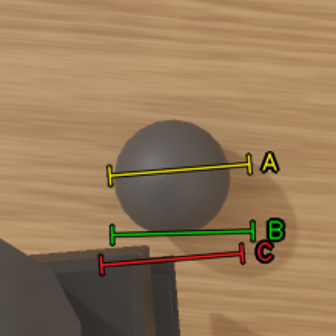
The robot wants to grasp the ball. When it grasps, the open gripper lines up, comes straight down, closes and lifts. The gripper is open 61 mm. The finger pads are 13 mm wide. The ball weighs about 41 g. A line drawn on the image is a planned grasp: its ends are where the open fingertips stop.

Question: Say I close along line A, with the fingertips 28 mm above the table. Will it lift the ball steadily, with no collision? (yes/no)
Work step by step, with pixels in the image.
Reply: Open fingertips: (109, 175) and (249, 164)
Way in: clear.
The fingers overlap it by 23 mm from their tips.
Width at the pads: 49 mm
Once gripped, the pads press on it about 10° from head-on.
Weight: about 41 g
Center of mass: (172, 177), 3 mm horizontally from the middle of where it's gripped
The pads can hold that.
Answer: yes
